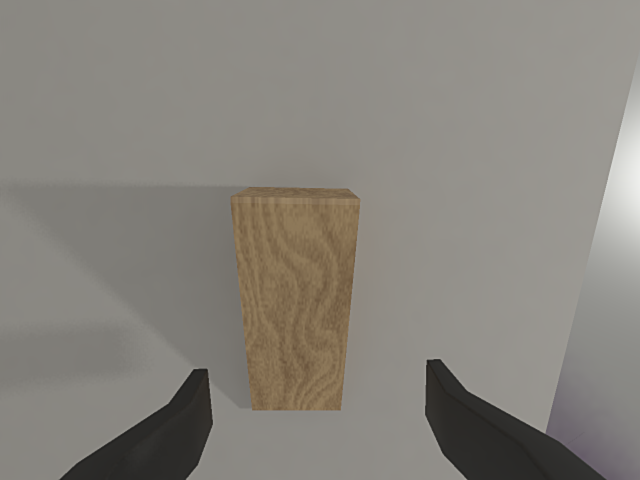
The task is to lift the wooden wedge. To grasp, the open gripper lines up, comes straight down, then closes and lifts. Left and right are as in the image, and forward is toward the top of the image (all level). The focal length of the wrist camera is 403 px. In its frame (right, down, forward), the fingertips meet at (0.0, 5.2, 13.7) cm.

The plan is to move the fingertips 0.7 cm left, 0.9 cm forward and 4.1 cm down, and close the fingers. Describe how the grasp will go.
It's held firmly, and lifts cleanly.

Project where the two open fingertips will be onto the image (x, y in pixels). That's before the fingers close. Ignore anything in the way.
(215, 323) and (383, 316)

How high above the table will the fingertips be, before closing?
1.5 cm

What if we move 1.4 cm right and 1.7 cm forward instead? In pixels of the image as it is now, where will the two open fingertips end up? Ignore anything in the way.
(249, 351) and (468, 342)

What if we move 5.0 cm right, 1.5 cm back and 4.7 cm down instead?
(344, 366) and (501, 359)
